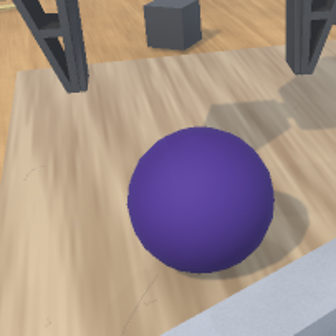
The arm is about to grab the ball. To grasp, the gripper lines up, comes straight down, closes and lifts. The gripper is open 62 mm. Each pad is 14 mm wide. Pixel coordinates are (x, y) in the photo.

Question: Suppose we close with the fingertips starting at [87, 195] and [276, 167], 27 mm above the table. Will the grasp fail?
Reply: No
